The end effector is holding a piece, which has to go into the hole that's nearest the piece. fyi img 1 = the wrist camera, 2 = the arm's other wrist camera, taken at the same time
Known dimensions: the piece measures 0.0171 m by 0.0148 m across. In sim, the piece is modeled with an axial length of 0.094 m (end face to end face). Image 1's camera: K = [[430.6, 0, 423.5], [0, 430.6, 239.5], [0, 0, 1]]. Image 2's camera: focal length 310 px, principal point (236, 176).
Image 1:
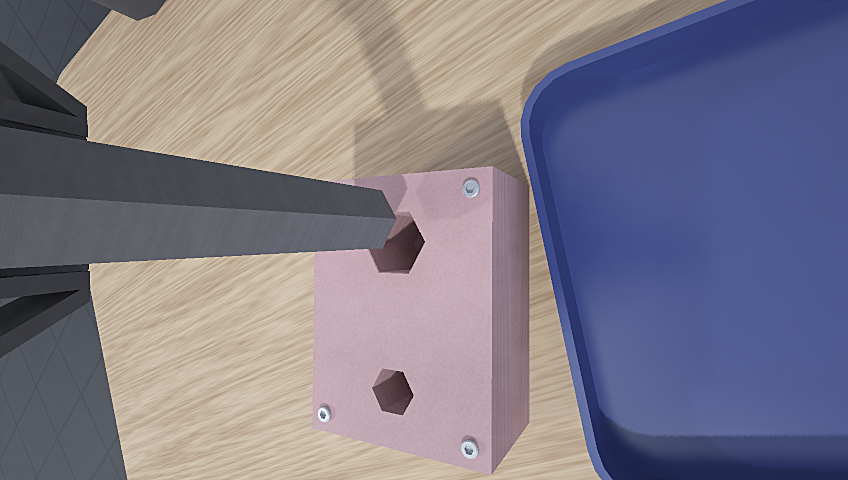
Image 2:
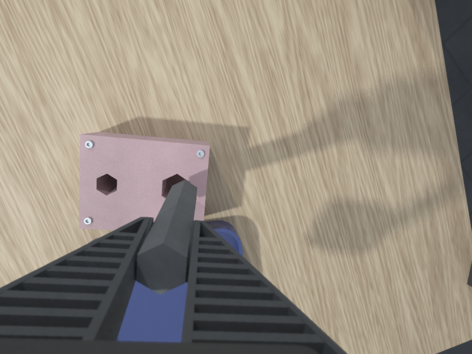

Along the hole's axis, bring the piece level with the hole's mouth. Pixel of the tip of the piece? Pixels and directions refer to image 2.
(185, 189)

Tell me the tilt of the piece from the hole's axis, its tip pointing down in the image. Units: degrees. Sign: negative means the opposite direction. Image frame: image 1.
-2

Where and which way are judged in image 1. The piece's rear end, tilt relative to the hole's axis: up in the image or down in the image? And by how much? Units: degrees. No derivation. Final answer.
down, 2°

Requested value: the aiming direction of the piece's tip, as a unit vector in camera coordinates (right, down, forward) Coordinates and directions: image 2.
[-0.09, -0.20, 0.98]

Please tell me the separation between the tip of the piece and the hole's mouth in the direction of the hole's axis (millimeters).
11.8 mm

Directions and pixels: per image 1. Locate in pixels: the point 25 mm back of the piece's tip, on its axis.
(300, 216)

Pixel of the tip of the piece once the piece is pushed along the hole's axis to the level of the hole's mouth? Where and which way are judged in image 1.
(392, 222)

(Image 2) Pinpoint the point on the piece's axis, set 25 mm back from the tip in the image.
(180, 205)

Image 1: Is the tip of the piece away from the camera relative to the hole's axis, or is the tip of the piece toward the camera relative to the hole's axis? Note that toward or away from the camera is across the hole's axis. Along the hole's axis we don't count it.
away

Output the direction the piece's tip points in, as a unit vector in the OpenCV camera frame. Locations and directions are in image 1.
[0.46, -0.01, 0.89]

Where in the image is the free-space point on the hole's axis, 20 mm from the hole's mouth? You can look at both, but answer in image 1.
(349, 240)

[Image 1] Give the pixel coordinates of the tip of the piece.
(368, 219)

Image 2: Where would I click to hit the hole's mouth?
(176, 189)

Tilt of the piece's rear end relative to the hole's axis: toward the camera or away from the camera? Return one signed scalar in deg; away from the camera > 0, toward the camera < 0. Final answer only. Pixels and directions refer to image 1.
-1

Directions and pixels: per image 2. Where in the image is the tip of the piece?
(184, 193)

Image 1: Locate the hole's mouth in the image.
(393, 241)

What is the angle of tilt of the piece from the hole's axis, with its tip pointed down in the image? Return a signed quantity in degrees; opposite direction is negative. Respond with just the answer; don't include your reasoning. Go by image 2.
-1
